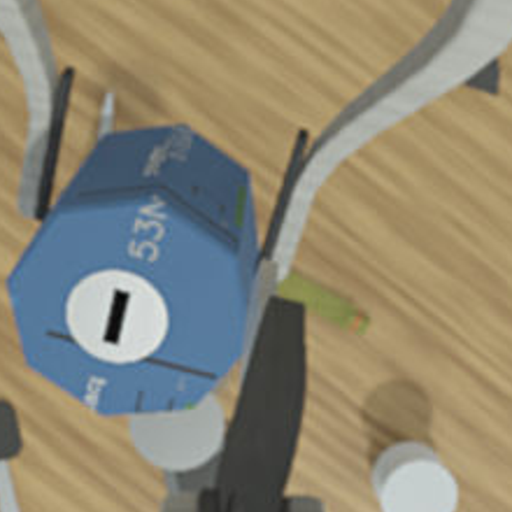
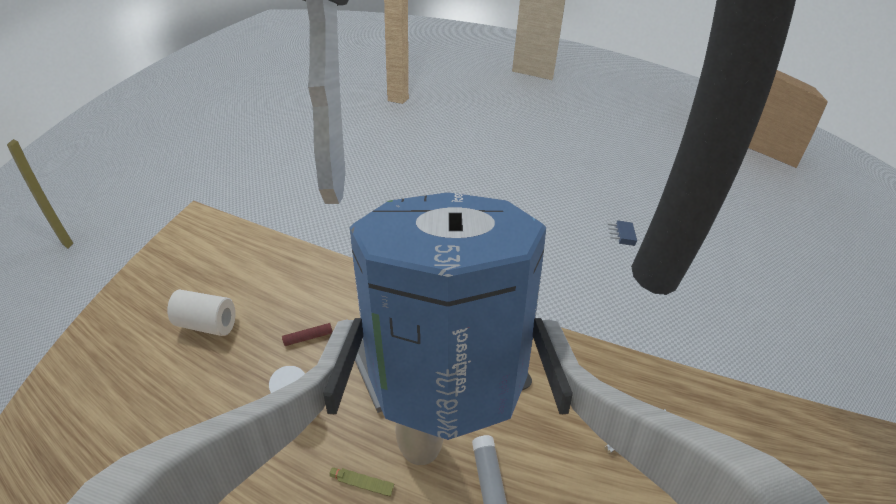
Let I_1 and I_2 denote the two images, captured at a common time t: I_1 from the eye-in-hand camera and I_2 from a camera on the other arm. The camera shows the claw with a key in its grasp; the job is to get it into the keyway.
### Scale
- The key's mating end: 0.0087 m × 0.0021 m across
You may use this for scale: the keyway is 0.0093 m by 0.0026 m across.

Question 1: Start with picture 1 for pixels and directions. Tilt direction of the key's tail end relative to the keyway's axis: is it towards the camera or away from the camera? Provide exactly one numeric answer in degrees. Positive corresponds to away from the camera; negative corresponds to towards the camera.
0
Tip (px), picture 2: (334, 200)
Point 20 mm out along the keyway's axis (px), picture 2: (456, 114)
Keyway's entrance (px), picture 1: (116, 317)
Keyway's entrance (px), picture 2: (455, 221)
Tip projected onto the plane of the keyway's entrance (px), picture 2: (341, 264)
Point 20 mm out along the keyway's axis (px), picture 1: (91, 387)
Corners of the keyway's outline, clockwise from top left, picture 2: (448, 212), (461, 212), (463, 231), (448, 231)
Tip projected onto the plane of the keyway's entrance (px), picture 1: (266, 245)
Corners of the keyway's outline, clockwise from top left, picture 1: (114, 287), (131, 291), (118, 346), (101, 341)
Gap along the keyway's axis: 10.4 mm
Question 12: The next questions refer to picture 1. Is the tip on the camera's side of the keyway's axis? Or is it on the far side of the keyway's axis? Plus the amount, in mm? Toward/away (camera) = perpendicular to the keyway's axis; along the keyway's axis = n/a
16.3 mm to the camera's side
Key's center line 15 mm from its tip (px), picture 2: (325, 97)
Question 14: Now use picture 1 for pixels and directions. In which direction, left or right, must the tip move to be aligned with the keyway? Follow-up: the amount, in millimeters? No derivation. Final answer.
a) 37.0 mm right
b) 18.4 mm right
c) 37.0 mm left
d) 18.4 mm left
d
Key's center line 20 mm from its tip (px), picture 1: (258, 350)
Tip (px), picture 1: (263, 276)
